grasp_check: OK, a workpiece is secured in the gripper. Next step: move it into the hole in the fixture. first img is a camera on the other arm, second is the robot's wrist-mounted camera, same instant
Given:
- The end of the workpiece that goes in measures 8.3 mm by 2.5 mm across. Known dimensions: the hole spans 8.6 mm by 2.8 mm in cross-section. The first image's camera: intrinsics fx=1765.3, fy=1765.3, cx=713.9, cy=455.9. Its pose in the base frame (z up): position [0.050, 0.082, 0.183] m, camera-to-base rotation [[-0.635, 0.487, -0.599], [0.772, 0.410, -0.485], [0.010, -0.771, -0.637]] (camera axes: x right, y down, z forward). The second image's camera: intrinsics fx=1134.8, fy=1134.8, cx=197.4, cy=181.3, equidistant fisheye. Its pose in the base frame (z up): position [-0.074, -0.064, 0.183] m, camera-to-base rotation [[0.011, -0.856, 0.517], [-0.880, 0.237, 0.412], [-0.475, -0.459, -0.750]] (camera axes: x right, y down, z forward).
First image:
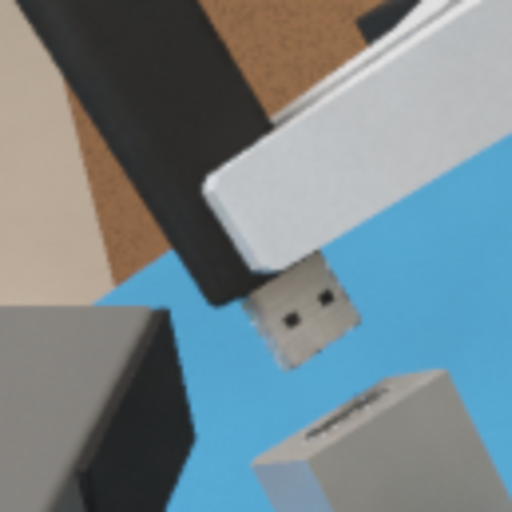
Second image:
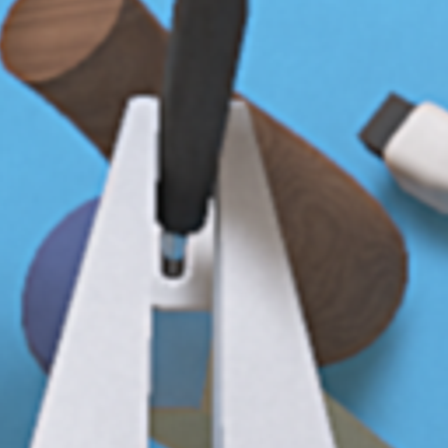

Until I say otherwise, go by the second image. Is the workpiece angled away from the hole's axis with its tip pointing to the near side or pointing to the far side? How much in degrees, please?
near side, 4°

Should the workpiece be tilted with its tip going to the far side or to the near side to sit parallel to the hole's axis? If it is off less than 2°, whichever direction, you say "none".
far side

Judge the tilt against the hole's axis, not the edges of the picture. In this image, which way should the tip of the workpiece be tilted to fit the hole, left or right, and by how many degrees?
Right, 2 degrees

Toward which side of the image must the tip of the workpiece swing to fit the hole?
Right
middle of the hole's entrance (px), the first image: (347, 413)
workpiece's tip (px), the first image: (323, 346)
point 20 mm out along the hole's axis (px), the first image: (230, 188)
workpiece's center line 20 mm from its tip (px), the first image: (186, 125)
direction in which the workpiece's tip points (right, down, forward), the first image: [0.47, 0.84, 0.29]
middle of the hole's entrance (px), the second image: (173, 243)
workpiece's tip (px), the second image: (174, 224)
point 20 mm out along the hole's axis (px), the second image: (182, 136)
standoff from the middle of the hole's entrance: 5.6 mm
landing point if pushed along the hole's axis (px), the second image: (172, 250)
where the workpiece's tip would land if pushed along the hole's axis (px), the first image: (355, 408)
